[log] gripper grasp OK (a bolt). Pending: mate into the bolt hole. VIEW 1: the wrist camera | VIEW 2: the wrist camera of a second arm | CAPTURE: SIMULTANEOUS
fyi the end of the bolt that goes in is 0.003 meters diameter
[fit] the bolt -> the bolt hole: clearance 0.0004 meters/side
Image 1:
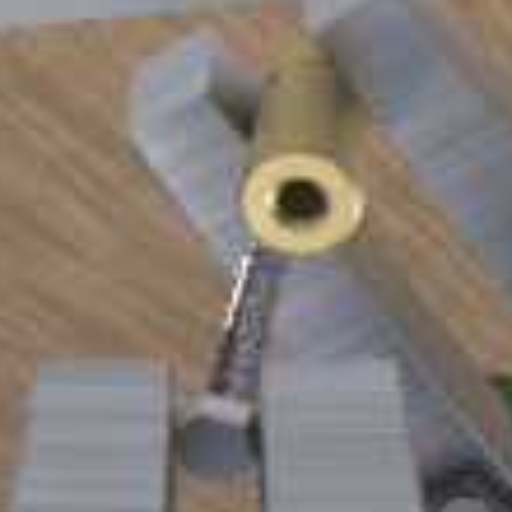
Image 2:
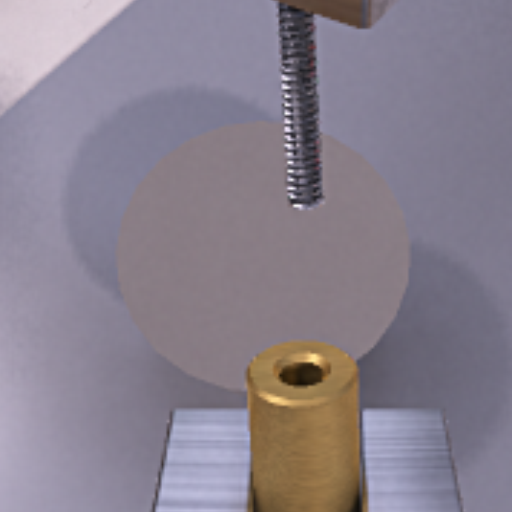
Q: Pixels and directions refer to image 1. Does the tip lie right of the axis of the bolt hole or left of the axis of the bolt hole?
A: Left
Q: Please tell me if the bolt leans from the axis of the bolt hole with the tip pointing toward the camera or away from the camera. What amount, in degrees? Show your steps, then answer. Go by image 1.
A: If it were straight, the bolt would be seen about 30° from end-on
It's seen about 29° from end-on
Its back end leans 30 - 29 = 1° toward the camera, so its tip points away from the camera
Answer: Away, 1 degree
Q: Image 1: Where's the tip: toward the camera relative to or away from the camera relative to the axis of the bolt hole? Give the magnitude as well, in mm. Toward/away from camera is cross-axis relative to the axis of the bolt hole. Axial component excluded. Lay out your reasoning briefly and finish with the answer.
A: Image 1: tip at (267, 262), bolt hole at (299, 204)
Image 2: tip at (305, 202), bolt hole at (301, 369)
Let g be the gap along the axis, d the offset away from image 1's camera, and s the offset to the right in image 1
s ≈ -1.5 mm
In image 1 it looks 4.4 mm out along the axis: 0.47 g + 0.88 d + 0.01 s = 4.4
In image 2 it looks 13.4 mm out along the axis: 0.81 g - 0.42 d - 0.41 s = 13.4
Solving: g = 14.4 mm, d = -2.7 mm
Answer: Toward, 2.7 mm
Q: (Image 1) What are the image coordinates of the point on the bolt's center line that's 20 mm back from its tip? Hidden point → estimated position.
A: (224, 415)
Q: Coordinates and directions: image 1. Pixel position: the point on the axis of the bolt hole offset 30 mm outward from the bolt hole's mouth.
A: (258, 419)
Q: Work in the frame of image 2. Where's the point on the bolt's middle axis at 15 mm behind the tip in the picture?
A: (296, 26)
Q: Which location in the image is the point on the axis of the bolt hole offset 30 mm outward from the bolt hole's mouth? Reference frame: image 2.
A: (289, 34)
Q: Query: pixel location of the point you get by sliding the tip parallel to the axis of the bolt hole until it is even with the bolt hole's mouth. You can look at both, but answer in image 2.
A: (310, 349)
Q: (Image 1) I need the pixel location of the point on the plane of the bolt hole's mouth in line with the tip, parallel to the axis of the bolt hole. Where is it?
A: (285, 170)
